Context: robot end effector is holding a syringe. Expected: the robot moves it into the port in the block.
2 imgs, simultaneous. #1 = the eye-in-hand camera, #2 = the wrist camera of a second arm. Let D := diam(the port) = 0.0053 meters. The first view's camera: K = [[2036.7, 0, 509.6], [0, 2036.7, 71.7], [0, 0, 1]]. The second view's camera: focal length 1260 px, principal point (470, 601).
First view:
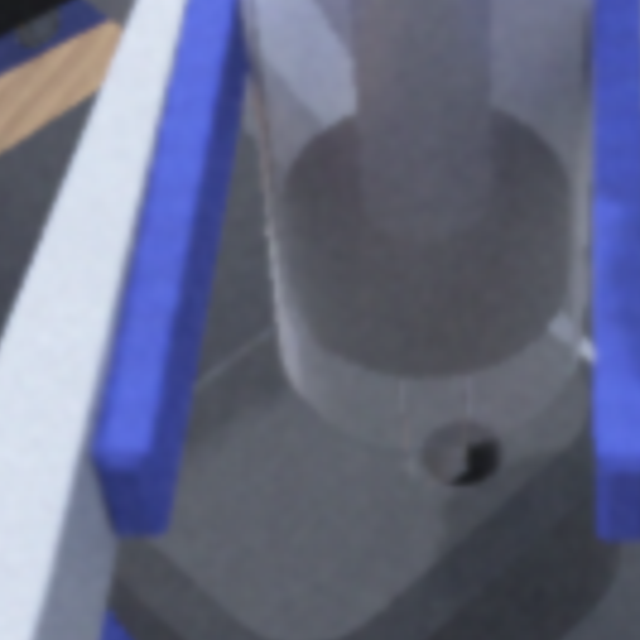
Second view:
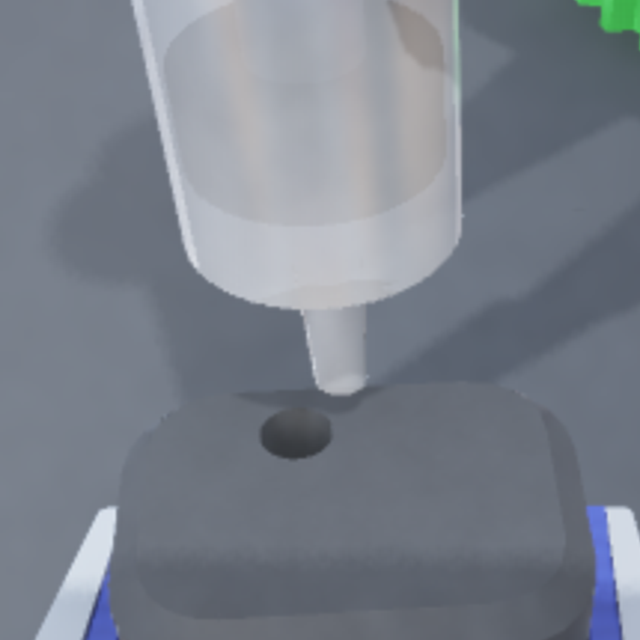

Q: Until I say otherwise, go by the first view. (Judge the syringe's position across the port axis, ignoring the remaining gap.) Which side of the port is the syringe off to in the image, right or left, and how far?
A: Left, 1.7 mm
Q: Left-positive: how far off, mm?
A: 1.7 mm
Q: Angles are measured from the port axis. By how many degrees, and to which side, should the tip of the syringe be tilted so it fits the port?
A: 2° to the right
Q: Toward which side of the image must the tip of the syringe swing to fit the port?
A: Right
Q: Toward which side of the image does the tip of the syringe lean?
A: Left
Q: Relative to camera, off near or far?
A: Near
